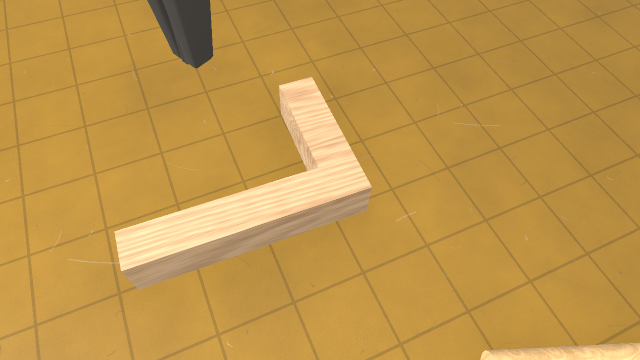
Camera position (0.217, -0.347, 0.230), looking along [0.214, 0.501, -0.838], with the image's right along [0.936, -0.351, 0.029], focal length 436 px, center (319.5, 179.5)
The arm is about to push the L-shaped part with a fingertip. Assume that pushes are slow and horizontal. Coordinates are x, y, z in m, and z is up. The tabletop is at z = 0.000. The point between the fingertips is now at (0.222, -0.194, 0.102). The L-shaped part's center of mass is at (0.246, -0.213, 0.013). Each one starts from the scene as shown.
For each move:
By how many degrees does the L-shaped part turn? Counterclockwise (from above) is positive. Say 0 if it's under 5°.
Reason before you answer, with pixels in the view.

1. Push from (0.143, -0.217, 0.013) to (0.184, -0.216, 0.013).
Center of mass: (274, 187)
Path: (90, 247) to (168, 222)
Looking along the push, its line passes 0.001 m right of the center of mass.
That leaves almost no lever to turn it.
Answer: 0

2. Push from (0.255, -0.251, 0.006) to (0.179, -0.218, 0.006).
Center of mass: (274, 187)
Path: (310, 244) to (164, 235)
Looking along the push, its line passes 0.031 m left of the center of mass.
Pushing on the left turns it clockwise.
Answer: -17

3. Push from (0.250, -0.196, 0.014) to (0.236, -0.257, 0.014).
Center of mass: (274, 187)
Path: (272, 161) to (281, 258)
The line of the push goes through the center of mass.
That leaves almost no lever to turn it.
Answer: 0

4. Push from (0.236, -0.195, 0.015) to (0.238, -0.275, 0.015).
Center of mass: (274, 187)
Path: (249, 166) to (295, 288)
Looking along the push, its line passes 0.009 m right of the center of mass.
Pushing on the right turns it counterclockwise.
Answer: 25

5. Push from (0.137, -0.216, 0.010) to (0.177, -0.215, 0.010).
Center of mass: (274, 187)
Path: (79, 252) to (157, 228)
The line of the push goes through the center of mass.
That leaves almost no lever to turn it.
Answer: 0
